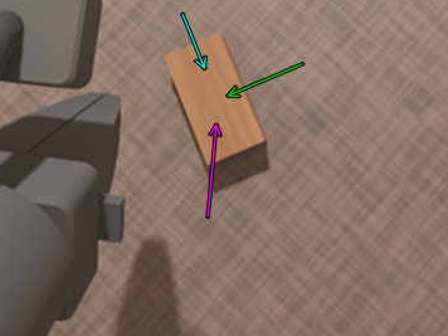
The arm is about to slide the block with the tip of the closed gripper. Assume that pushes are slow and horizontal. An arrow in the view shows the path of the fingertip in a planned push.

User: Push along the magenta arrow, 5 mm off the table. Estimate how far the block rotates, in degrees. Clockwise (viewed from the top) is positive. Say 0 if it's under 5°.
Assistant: 0
